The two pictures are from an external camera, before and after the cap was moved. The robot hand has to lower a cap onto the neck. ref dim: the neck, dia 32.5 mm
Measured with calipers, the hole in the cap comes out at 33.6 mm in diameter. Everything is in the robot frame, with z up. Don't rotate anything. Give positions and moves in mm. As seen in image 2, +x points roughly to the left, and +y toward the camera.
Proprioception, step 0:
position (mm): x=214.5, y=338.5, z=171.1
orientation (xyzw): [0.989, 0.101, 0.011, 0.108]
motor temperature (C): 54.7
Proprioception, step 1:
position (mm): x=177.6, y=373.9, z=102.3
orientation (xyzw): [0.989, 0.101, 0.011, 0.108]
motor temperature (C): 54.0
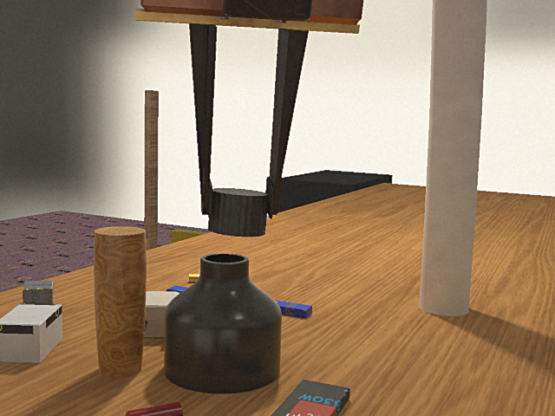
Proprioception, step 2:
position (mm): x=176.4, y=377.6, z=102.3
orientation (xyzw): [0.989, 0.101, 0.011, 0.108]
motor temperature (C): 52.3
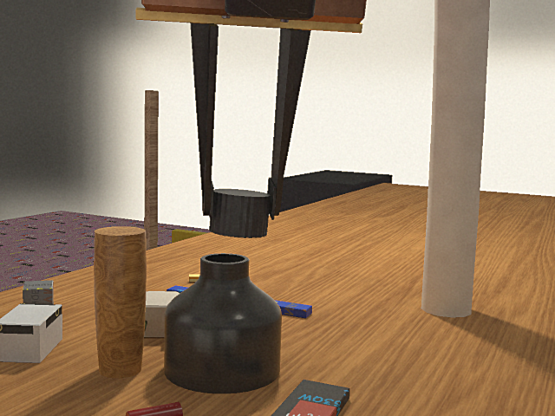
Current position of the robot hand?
x=176.4, y=377.6, z=102.3

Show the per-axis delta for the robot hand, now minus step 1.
x=-1.2, y=3.7, z=0.0
